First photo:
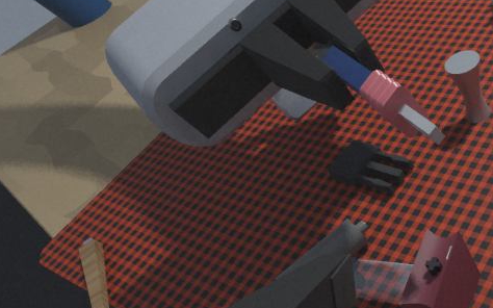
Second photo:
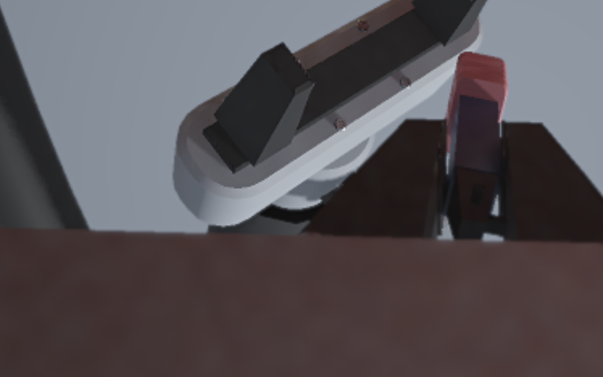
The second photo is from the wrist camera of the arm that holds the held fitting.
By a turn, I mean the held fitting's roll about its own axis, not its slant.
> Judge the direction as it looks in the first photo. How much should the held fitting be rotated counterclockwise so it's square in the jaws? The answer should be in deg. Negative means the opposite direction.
-10.4

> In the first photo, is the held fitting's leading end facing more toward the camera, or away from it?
Toward
